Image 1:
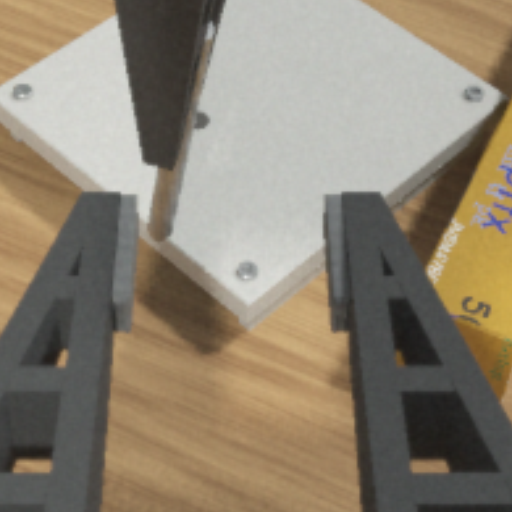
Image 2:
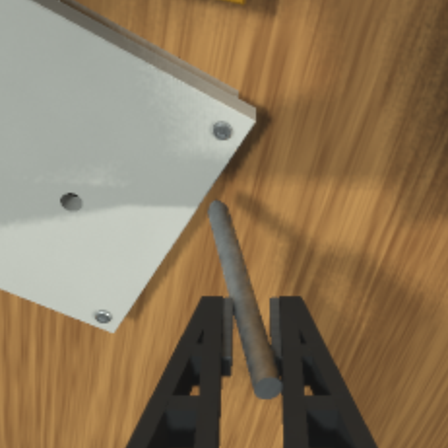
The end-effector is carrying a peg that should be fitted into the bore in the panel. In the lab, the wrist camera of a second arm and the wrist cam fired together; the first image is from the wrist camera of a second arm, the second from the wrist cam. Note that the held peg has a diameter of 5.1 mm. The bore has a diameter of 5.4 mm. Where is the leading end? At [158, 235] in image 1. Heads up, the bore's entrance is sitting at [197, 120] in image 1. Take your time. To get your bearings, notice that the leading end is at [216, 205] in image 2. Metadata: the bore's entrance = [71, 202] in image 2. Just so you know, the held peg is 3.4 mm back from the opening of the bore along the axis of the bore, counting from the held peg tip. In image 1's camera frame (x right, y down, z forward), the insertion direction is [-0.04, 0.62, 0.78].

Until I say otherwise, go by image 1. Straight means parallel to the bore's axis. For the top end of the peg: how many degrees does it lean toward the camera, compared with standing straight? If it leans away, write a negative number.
+11°
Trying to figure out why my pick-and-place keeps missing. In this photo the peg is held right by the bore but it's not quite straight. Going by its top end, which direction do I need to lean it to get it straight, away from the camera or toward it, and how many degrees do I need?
Away from the camera, 11°
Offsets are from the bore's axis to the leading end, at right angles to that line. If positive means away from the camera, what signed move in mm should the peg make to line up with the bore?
+34.8 mm
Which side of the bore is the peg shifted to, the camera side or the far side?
The camera side, 34.8 mm.
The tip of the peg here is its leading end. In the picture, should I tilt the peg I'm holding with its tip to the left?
No
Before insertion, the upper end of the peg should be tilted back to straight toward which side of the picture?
Left
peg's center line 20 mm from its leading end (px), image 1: [168, 183]
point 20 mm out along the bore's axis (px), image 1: [199, 50]
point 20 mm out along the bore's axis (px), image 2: [57, 254]
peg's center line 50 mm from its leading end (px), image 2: [251, 329]
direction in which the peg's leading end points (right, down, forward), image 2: [-0.17, -0.60, 0.79]
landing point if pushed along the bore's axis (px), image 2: [217, 197]
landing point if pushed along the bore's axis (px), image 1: [158, 246]
